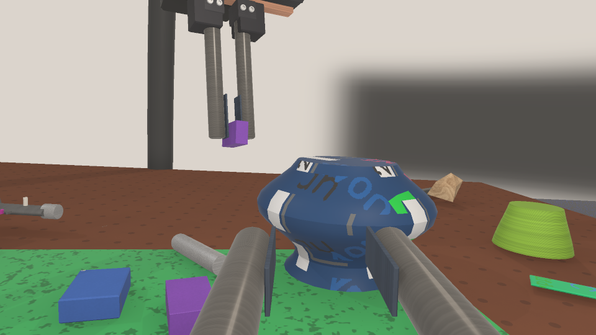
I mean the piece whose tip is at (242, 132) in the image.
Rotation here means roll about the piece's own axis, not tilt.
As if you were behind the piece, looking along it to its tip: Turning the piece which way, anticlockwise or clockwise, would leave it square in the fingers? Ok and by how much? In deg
4.3 degrees clockwise
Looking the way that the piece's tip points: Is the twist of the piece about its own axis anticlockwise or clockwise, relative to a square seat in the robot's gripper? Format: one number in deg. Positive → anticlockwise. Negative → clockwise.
4.3
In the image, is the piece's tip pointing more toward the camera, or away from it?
toward
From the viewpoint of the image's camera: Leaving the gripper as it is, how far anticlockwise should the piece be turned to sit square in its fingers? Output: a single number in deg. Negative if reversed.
4.3
